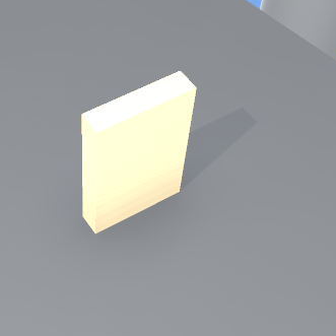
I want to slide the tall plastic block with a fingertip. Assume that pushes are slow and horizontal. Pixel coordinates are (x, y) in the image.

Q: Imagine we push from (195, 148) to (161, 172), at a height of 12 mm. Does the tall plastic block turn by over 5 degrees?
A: No
